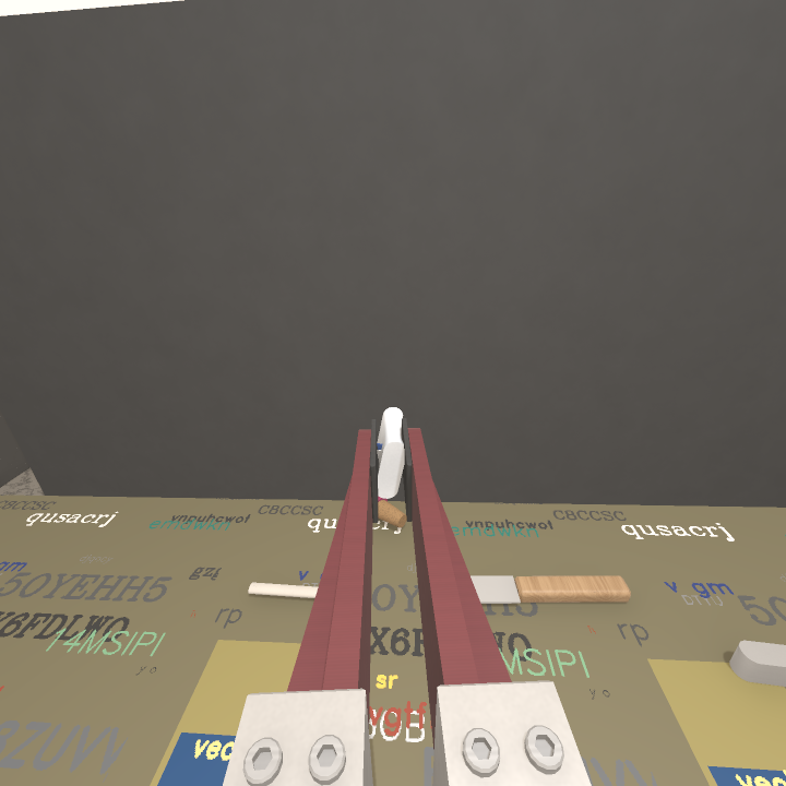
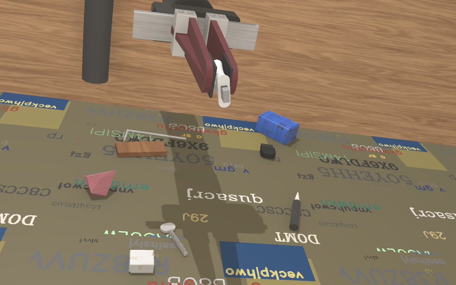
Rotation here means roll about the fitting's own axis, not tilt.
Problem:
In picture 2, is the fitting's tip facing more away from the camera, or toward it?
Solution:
Toward

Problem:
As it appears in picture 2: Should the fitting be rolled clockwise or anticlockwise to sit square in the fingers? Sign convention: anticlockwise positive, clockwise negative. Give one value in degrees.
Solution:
-12

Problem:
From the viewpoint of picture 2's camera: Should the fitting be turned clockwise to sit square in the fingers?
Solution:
Yes
